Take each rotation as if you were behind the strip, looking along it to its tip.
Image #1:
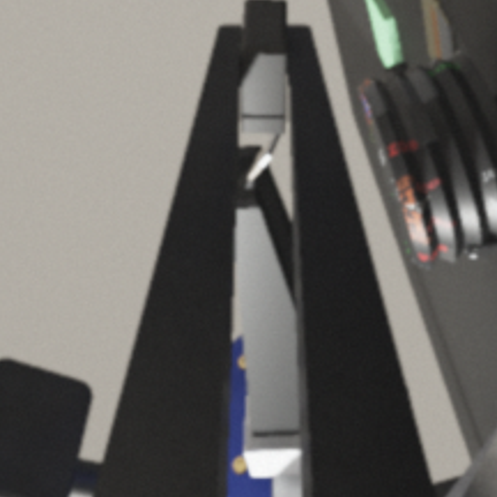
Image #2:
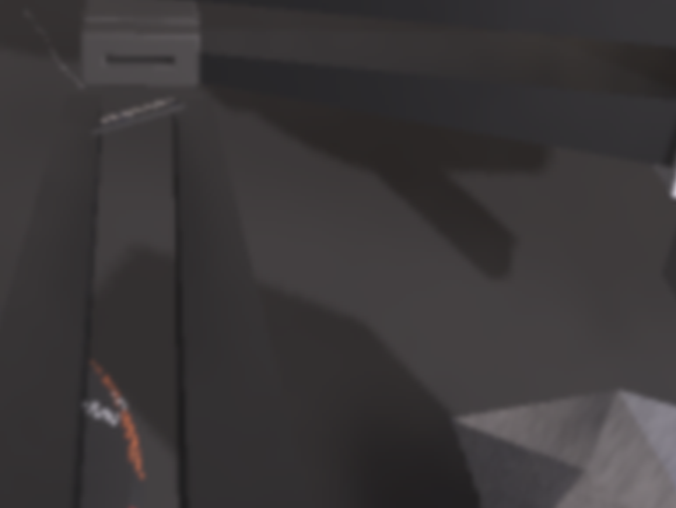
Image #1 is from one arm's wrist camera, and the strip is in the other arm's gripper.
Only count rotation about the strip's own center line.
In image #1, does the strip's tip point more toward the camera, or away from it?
Toward
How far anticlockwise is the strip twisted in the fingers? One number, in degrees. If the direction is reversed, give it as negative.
17.6
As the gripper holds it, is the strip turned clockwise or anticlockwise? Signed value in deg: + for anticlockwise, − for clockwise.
17.6
